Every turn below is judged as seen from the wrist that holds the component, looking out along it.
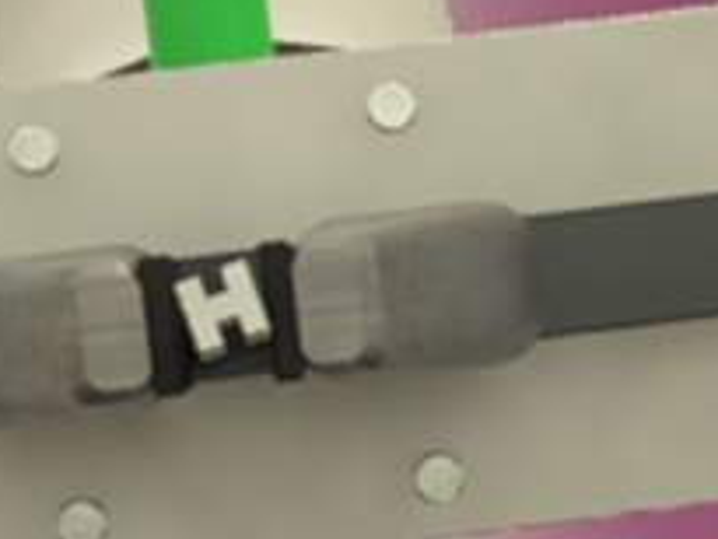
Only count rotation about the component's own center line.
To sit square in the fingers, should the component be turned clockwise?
no

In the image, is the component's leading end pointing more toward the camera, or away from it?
toward
